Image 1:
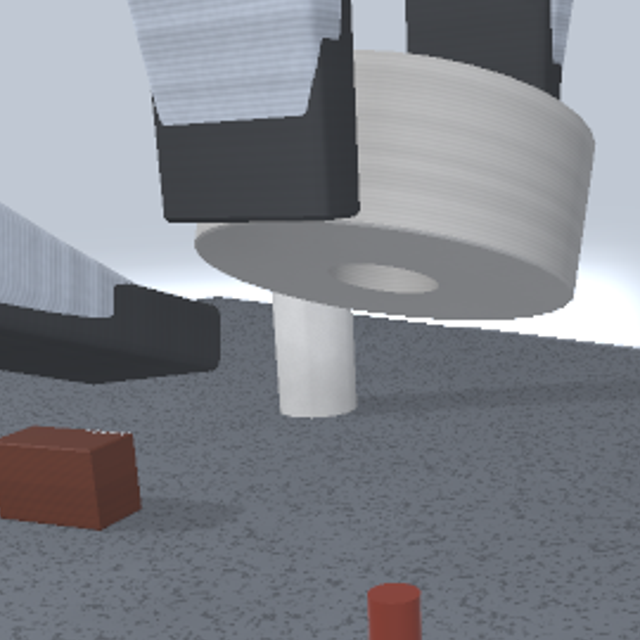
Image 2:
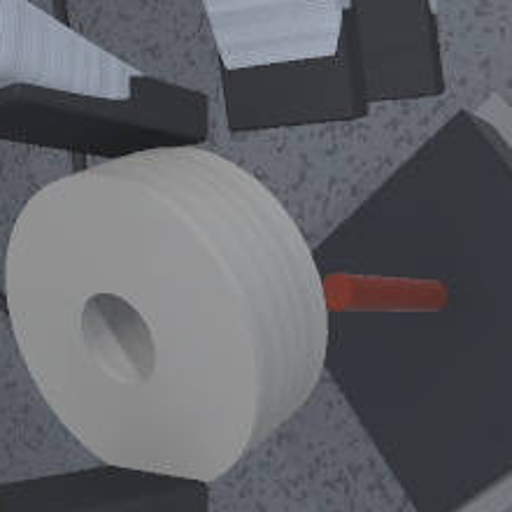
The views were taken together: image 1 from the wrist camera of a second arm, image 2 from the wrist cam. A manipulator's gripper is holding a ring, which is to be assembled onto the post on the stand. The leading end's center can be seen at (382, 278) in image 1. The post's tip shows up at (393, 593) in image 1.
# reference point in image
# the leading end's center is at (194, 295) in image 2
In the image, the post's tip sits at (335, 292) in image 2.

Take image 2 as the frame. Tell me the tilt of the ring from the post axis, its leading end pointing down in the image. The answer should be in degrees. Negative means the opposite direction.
-21.3
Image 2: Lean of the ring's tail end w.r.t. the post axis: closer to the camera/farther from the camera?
Closer
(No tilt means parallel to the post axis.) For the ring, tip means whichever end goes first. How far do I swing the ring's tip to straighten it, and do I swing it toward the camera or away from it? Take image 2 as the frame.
1.6°, toward the camera
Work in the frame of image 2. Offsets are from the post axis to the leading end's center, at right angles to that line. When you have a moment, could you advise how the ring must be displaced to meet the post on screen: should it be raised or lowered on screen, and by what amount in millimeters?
Raised, 1.3 mm
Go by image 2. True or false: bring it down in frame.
False
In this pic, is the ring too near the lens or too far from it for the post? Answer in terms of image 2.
Too near
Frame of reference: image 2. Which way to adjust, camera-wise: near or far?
Far.
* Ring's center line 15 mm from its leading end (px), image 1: (400, 153)
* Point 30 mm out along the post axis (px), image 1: (385, 365)
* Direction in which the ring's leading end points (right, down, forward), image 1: [-0.14, 0.99, 0.02]
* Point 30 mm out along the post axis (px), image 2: (234, 288)
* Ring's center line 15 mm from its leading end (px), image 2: (127, 334)
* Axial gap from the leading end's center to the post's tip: 40.1 mm
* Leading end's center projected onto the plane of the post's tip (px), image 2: (338, 299)
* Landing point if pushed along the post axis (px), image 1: (394, 588)
